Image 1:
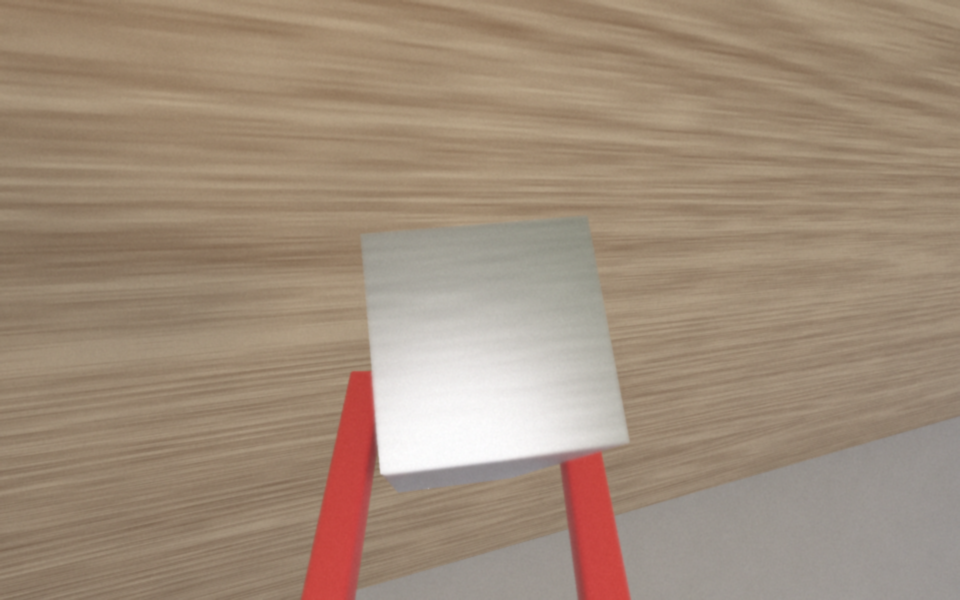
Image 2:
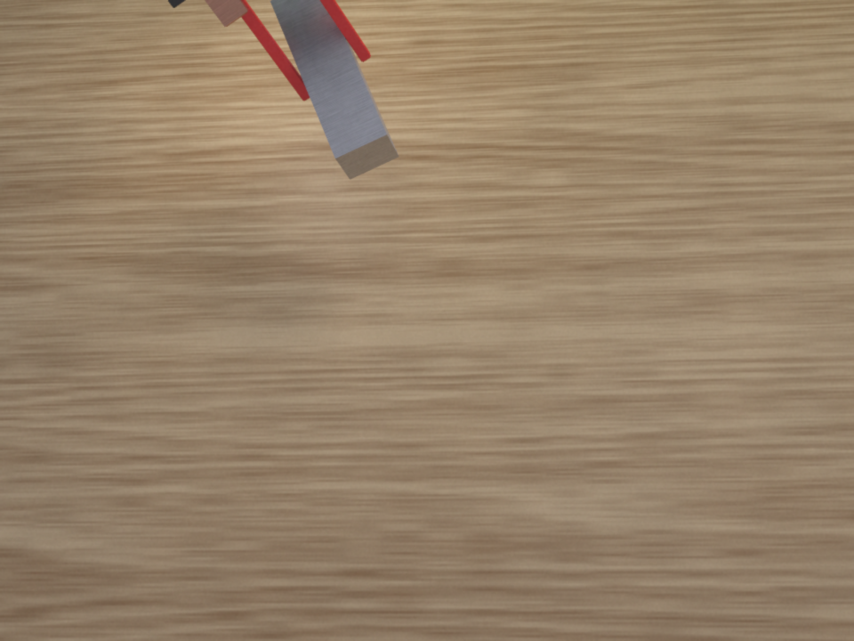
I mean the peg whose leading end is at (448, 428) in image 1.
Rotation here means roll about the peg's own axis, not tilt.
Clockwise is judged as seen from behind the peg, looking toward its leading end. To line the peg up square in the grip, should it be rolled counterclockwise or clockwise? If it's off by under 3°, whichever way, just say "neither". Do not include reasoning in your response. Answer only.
clockwise
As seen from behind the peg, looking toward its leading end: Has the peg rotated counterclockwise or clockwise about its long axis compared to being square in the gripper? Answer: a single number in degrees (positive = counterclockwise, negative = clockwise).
7
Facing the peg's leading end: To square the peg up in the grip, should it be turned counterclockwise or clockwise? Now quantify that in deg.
counterclockwise, 7°
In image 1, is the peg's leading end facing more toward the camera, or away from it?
away
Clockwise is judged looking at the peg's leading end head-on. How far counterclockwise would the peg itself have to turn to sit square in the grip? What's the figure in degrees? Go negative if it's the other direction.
7
